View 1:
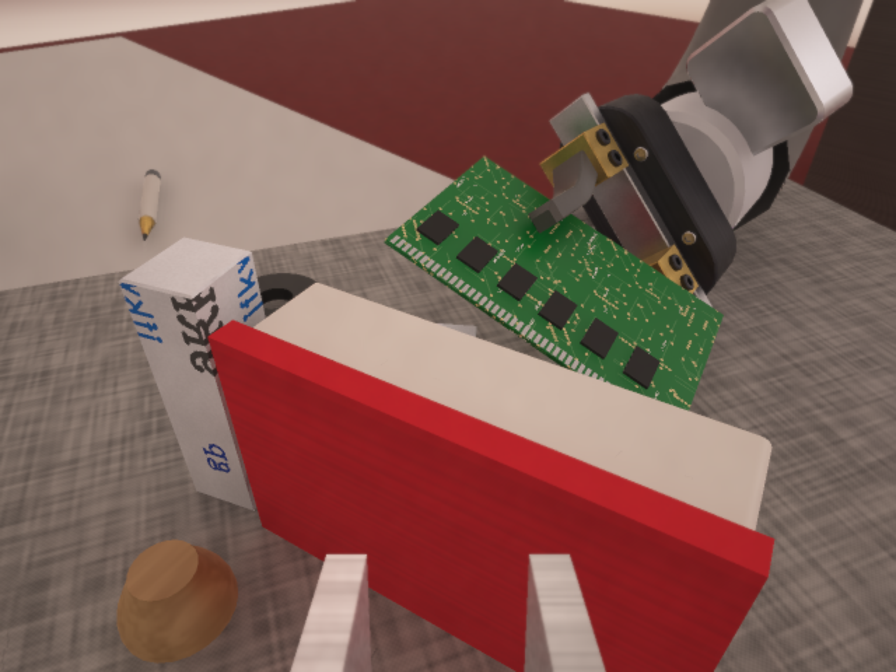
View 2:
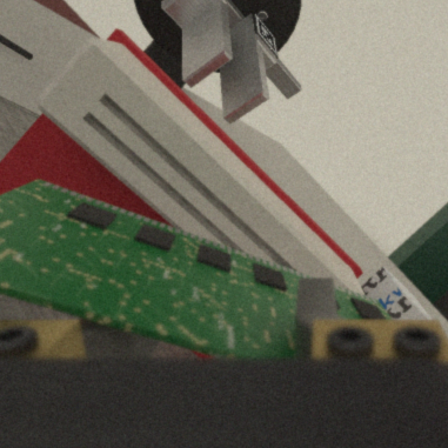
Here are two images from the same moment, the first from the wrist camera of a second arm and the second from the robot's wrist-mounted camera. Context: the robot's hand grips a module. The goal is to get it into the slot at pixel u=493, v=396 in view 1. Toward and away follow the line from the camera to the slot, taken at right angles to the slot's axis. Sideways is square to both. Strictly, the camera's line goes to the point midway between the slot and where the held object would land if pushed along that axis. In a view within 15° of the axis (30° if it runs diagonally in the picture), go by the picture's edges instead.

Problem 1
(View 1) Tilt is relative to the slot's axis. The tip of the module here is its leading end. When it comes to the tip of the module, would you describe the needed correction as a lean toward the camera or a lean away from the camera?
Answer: Toward

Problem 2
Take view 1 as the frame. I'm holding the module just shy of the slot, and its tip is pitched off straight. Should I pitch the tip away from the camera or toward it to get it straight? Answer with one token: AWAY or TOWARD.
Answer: TOWARD

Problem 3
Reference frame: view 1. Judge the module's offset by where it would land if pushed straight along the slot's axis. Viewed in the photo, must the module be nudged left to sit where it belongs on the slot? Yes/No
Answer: No

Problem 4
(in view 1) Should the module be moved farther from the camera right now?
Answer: Yes

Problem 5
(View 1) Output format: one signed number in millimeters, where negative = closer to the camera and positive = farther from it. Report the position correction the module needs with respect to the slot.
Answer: 3
